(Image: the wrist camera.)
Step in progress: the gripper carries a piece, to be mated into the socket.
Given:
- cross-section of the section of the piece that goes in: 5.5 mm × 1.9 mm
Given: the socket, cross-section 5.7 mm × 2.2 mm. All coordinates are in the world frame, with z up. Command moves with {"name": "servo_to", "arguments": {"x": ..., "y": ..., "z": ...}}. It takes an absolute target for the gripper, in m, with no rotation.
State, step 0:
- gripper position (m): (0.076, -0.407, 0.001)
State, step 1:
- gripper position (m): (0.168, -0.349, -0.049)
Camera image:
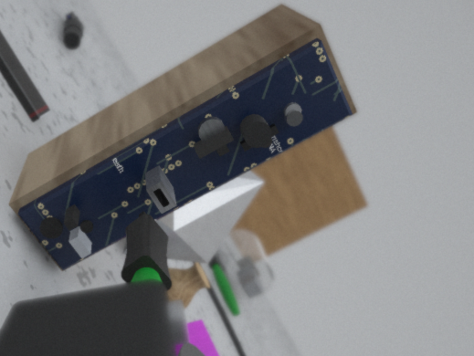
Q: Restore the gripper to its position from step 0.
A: {"name": "servo_to", "arguments": {"x": 0.076, "y": -0.407, "z": 0.001}}
